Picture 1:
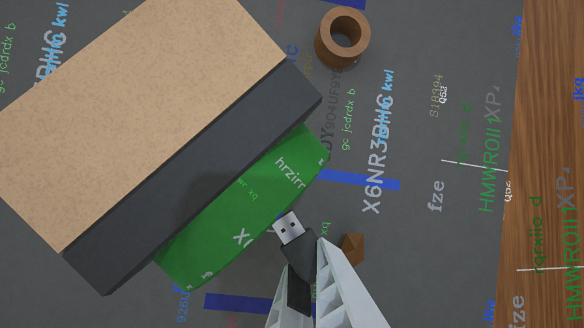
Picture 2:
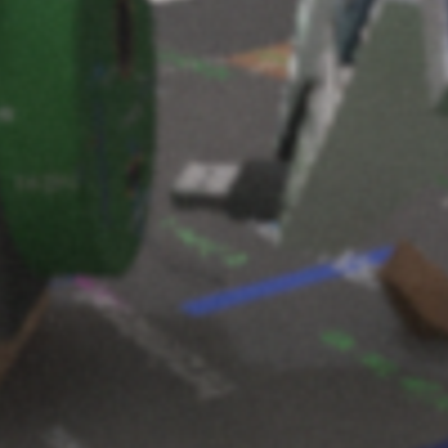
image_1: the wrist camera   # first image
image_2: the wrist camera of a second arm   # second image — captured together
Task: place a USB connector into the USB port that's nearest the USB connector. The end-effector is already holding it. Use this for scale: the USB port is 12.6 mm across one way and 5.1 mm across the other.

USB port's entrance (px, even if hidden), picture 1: (267, 202)
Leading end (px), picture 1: (281, 216)
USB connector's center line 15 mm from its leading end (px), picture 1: (298, 242)
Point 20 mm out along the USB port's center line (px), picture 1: (297, 233)
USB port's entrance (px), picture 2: (134, 174)
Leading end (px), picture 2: (180, 186)
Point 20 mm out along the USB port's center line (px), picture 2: (231, 173)
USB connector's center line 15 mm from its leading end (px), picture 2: (251, 190)
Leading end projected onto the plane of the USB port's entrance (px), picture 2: (135, 186)
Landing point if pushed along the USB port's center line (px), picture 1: (267, 201)
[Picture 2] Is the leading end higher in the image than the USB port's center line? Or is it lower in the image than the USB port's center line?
Lower
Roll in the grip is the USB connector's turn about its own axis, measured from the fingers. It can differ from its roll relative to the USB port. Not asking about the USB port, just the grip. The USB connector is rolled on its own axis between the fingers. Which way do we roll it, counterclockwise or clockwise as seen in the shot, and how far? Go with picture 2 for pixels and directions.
Counterclockwise, 23°
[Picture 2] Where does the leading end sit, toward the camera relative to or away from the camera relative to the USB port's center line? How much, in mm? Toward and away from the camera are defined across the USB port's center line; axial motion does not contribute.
Away, 0.9 mm
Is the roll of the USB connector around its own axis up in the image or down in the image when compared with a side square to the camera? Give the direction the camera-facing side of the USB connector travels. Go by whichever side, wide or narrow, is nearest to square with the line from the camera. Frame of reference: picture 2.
Down
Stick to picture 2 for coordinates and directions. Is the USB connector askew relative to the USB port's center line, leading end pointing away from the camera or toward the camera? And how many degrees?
Away, 10 degrees
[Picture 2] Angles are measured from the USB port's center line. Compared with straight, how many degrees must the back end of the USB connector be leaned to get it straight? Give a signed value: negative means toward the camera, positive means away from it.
+10°
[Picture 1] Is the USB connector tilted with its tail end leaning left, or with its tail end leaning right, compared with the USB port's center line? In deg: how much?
Left, 10 degrees
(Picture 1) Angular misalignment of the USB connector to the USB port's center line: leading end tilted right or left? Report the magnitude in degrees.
Right, 10 degrees
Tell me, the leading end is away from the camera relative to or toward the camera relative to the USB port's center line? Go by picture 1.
Away
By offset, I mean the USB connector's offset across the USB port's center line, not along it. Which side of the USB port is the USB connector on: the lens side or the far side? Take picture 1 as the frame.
the far side
